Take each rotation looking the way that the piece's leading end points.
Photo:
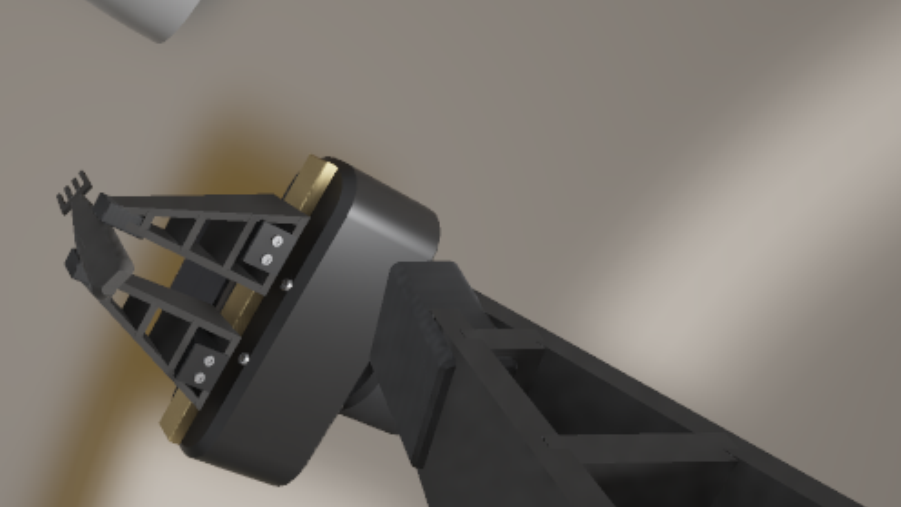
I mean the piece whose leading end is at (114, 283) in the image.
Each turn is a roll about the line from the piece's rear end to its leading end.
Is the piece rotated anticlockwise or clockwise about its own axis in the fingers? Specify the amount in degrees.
anticlockwise, 18.2°

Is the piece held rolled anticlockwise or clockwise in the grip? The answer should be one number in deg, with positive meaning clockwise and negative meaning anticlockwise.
-18.2
